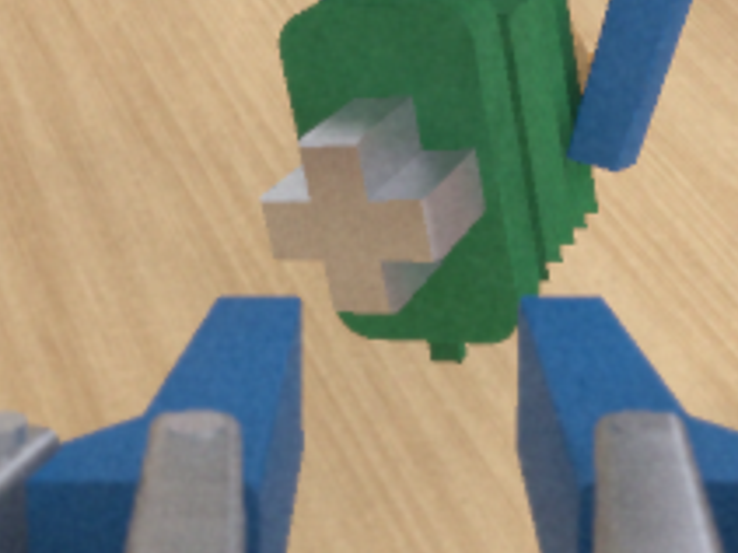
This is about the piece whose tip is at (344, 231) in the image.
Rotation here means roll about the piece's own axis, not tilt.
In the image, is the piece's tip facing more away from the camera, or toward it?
toward
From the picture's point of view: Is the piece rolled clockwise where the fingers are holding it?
no
